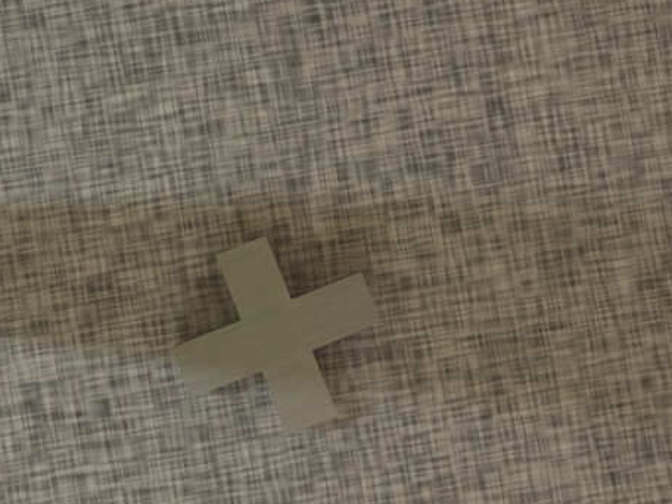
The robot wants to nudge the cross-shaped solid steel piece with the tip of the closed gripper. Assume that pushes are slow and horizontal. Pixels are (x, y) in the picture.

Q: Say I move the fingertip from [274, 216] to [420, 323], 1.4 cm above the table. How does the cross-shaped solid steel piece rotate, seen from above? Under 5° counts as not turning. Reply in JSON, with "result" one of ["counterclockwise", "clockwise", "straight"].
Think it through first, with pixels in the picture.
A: In the picture, it goes mostly right.
The center of mass is at [276, 333].
The push's line passes above the center of mass.
Pushing right, above the center of mass, turns it clockwise.
Answer: {"result": "clockwise"}
